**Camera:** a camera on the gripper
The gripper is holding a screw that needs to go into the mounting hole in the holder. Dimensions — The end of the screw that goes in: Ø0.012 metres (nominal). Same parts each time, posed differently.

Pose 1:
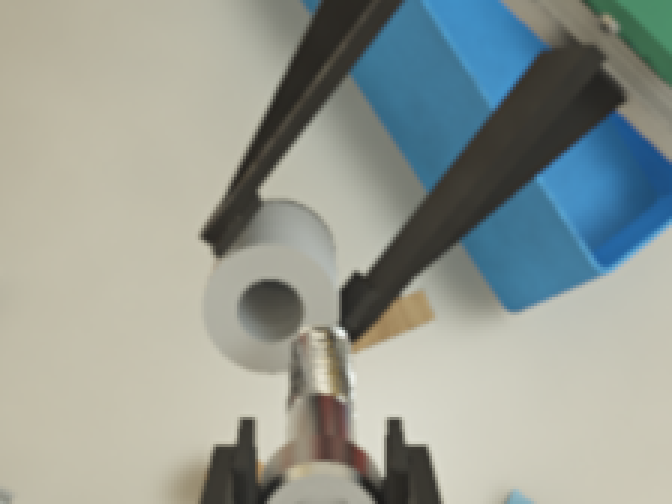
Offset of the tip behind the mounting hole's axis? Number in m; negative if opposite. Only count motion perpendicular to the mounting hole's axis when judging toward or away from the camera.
0.005

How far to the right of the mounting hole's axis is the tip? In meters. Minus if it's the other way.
0.010

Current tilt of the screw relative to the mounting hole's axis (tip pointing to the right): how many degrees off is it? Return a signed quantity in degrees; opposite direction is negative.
-0.2

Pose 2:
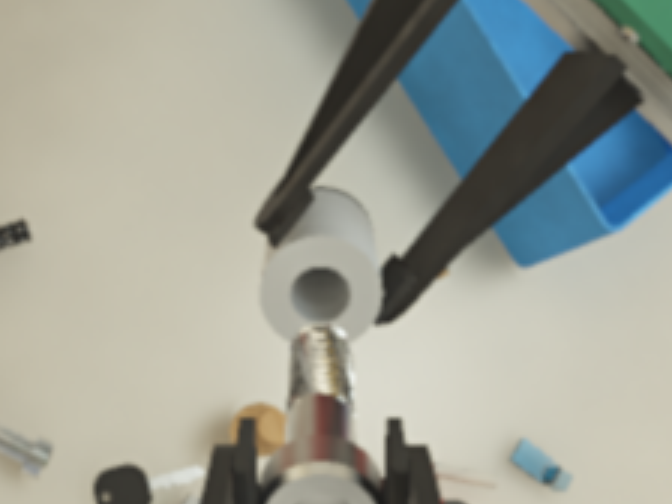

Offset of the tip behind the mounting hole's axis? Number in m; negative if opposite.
0.000

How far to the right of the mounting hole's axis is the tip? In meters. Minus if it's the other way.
0.000

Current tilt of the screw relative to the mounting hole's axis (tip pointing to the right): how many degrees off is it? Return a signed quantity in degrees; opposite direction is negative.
0.0

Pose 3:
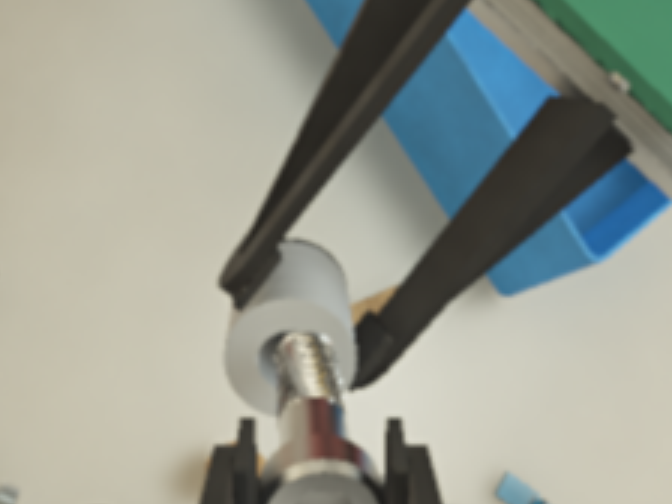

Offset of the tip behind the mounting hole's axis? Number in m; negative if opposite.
-0.004

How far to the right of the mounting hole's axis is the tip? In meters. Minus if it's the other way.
0.003

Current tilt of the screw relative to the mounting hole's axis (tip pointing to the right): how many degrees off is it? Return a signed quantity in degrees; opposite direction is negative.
-2.1

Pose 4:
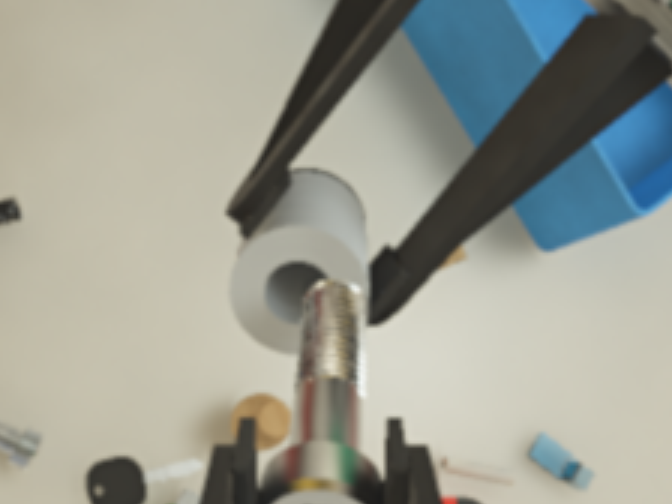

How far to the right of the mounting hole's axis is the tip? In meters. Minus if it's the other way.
0.007

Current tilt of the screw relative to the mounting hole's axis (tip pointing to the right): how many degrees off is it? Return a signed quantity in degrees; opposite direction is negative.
0.6
